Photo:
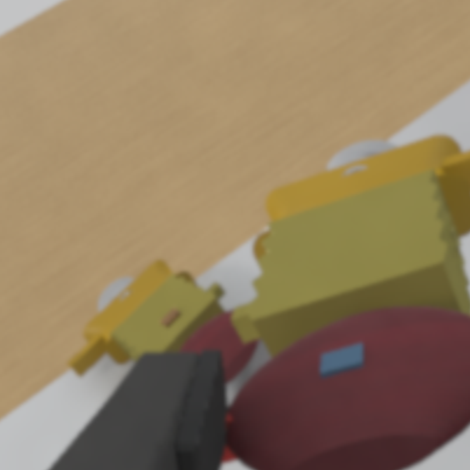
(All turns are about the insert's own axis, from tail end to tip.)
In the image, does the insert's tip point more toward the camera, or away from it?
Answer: Away
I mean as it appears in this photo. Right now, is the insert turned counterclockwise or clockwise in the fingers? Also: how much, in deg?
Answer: 20° counterclockwise
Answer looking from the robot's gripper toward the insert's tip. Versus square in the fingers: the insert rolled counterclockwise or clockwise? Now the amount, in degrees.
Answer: 20° counterclockwise
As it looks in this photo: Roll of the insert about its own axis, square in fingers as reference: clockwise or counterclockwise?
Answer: Counterclockwise
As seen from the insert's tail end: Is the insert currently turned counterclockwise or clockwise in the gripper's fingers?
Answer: Counterclockwise
